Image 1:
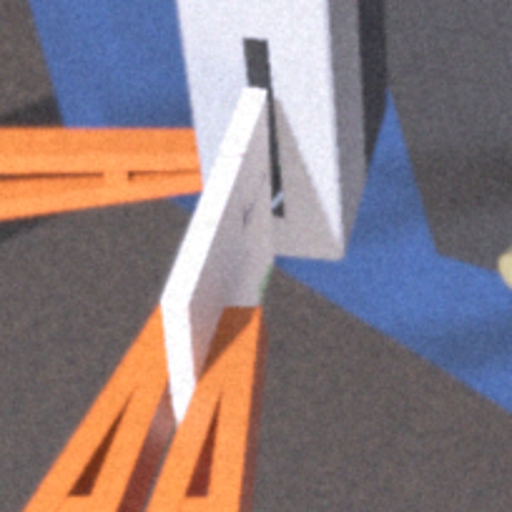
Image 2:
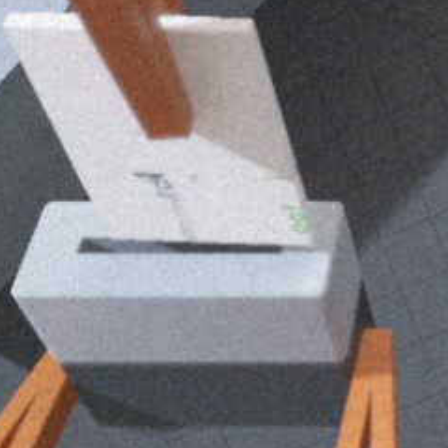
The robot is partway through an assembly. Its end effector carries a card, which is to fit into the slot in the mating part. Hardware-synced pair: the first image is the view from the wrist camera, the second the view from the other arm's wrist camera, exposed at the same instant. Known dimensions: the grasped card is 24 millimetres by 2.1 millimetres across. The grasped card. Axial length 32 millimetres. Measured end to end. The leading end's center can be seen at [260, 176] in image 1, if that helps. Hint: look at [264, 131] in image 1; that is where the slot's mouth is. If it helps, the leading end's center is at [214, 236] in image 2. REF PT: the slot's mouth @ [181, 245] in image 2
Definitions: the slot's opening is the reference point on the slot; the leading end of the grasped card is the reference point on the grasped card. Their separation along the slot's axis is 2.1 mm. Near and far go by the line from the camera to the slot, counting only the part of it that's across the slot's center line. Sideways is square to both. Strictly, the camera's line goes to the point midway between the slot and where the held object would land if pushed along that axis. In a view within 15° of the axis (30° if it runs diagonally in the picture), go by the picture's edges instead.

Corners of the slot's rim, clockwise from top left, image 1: [241, 36], [268, 39], [285, 218], [261, 216]
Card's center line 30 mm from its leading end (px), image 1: [188, 379]
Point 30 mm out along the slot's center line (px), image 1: [189, 329]
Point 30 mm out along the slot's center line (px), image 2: [95, 53]
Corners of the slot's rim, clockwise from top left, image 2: [81, 236], [285, 236], [281, 253], [75, 253]
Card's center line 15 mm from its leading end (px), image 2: [177, 145]
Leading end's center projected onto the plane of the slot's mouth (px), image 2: [218, 247]
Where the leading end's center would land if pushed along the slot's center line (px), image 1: [265, 164]
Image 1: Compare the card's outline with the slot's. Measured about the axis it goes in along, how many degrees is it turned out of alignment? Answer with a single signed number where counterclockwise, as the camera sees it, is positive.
-3 degrees
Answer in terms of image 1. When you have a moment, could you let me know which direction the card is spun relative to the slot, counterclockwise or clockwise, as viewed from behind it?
Clockwise
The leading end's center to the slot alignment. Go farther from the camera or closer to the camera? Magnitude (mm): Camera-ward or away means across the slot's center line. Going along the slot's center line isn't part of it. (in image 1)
Closer, 4 mm
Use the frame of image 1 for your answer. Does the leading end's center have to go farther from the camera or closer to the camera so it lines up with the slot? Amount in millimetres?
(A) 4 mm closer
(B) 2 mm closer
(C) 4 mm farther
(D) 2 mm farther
A
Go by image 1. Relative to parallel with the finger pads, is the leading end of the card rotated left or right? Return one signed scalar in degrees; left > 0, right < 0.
1
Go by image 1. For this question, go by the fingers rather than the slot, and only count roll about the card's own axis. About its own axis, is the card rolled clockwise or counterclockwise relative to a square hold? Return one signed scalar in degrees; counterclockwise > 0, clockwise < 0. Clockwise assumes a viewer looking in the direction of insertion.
-8
